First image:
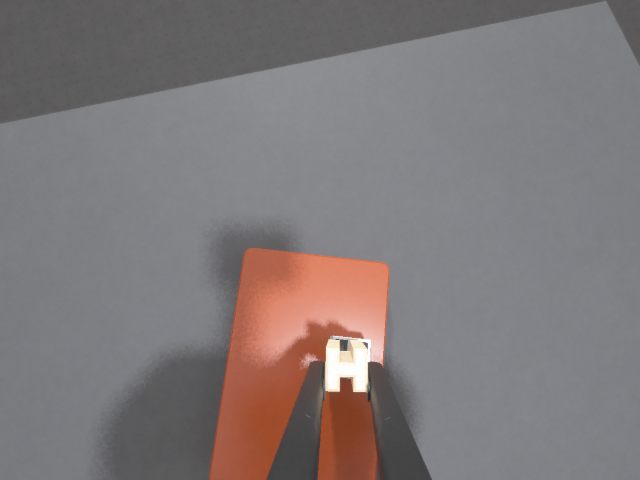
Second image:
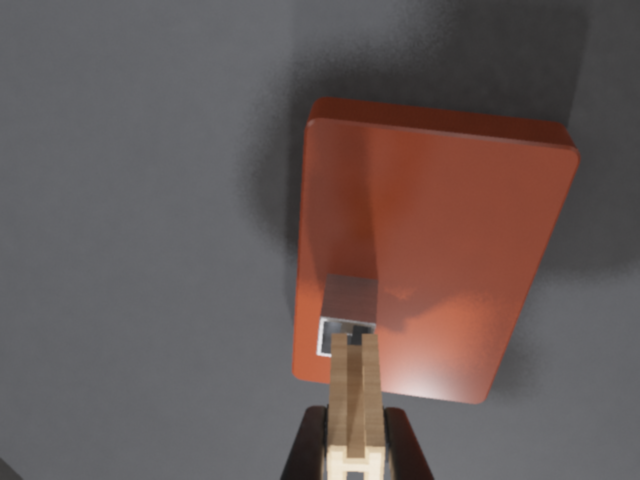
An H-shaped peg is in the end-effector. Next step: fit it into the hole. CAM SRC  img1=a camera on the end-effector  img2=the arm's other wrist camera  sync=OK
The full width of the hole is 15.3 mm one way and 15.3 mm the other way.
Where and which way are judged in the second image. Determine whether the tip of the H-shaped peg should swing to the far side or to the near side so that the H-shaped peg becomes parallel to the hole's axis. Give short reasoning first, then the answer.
If it were straight, the H-shaped peg would be seen about 48° from end-on
It's seen about 44° from end-on
Its tail end leans 48 - 44 = 4° to the near side, so its tip points to the far side
Answer: near side
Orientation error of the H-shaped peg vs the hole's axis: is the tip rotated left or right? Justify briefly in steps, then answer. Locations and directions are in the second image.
Tip at [354, 348]
30 mm back along its center line: [355, 425]
If it were straight, that would be at [346, 429]
The difference has a component of 7.9 px right
At about 3.64 px/mm, that's 7.9 / 3.64 = 2.2 mm
Its tail end leans asin(2.2 / 30) = 4° that way, so its tip points left
Answer: left
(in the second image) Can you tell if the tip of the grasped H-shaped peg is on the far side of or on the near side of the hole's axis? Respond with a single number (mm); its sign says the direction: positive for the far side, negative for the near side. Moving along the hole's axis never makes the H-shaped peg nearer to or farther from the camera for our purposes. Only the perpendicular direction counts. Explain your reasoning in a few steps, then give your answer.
Tip at [354, 348], hole at [345, 340]
Gap along the axis ≈ 2.5 mm
Pushed straight in, it lands at [354, 342]
Its miss has a component of 1.2 px to the far side
Scale that way ≈ 2.14 px/mm
Offset = 1.2 / 2.14 = 0.6 mm
Answer: 0.6
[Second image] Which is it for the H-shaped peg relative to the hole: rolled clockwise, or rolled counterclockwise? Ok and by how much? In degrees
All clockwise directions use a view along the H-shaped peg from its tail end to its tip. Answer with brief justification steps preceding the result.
Across its tip, its midline runs from [334, 348] to [373, 348]
Matched to the hole, that would run from [335, 346] to [373, 350]
So it's rolled about 5° counterclockwise
Answer: 5° counterclockwise
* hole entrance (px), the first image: [350, 357]
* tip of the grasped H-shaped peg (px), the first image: [344, 356]
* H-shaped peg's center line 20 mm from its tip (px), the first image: [345, 361]
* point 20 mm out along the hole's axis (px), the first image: [356, 360]
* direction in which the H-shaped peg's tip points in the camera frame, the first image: [0.04, 0.18, 0.98]
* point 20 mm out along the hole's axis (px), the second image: [339, 390]
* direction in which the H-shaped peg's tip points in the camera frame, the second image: [0.04, -0.54, 0.84]
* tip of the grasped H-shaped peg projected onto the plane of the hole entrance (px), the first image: [343, 356]
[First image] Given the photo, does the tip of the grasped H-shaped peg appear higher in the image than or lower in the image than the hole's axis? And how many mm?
0.8 mm higher
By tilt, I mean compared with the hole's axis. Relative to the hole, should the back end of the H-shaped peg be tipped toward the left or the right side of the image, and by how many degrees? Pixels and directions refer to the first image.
Toward the right side, 4 degrees
